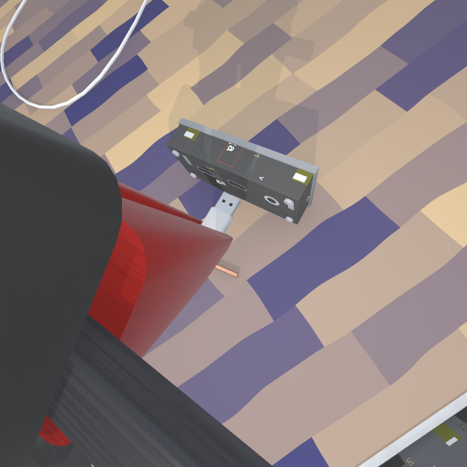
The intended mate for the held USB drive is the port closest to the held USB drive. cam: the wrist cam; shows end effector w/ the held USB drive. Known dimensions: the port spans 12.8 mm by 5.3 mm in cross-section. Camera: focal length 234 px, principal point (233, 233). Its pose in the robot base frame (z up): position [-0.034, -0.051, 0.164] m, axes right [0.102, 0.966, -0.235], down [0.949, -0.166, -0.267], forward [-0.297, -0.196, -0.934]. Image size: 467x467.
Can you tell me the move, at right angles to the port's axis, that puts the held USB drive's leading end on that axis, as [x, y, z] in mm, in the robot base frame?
[-1.3, -1.8, -1.8]
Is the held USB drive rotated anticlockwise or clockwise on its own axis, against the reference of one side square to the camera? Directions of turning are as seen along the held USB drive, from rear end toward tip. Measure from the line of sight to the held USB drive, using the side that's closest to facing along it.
Anticlockwise
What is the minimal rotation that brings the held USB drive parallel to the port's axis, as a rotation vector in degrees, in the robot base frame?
[0, 0, 0]
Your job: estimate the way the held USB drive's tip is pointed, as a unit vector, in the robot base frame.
[-0.80, 0.60, 0.00]
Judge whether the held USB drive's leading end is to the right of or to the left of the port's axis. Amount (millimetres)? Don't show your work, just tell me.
Right, 1.3 mm
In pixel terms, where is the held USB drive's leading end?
(232, 196)
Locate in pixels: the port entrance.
(237, 185)
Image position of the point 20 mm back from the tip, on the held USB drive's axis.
(216, 223)
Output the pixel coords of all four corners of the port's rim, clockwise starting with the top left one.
(227, 179), (244, 187), (246, 190), (229, 183)
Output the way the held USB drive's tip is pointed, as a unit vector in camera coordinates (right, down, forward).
[0.50, -0.86, 0.12]
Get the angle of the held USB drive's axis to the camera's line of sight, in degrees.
76°
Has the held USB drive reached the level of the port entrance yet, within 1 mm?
No
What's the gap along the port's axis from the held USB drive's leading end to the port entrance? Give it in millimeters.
8.5 mm
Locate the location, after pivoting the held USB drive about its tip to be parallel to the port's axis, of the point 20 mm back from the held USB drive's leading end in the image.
(216, 223)
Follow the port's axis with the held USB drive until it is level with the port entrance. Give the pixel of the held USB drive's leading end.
(239, 185)
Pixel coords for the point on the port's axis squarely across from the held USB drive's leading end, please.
(230, 196)
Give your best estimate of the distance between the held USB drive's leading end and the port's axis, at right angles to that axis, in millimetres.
2.8 mm
